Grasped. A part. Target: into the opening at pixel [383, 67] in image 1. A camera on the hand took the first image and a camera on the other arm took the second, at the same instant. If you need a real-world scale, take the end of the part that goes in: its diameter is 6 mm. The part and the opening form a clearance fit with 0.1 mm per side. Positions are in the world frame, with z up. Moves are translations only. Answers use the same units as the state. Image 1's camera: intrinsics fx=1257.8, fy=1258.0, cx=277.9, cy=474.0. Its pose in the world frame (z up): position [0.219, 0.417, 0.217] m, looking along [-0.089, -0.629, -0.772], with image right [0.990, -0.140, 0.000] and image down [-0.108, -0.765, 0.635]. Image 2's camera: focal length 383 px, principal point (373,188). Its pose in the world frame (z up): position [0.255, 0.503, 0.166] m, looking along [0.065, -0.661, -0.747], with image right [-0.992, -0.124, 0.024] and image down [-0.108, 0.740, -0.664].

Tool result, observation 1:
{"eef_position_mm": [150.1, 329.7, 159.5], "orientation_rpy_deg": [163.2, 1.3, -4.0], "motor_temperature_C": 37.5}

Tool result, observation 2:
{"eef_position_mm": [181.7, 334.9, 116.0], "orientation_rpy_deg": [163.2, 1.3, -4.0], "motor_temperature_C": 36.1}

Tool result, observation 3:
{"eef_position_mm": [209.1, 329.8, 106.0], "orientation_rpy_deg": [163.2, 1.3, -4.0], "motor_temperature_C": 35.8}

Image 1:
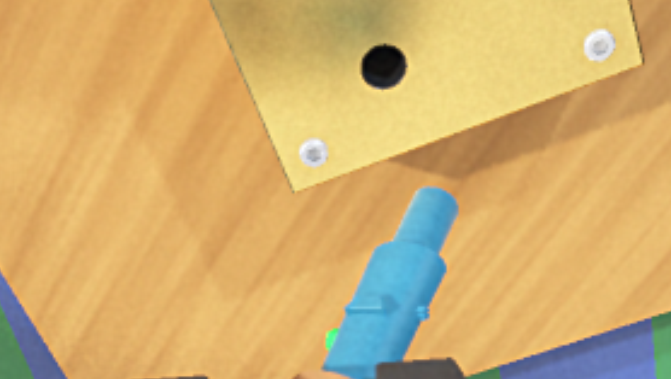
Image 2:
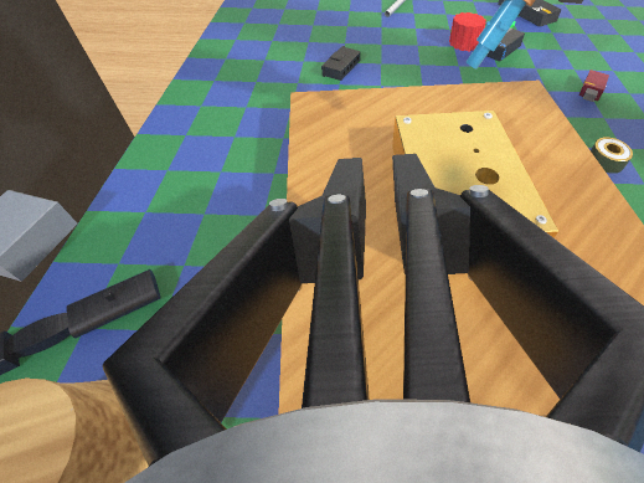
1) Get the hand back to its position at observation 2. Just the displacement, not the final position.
[-27.4, 5.1, 10.0]

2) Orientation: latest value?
[163.2, 1.3, -4.0]
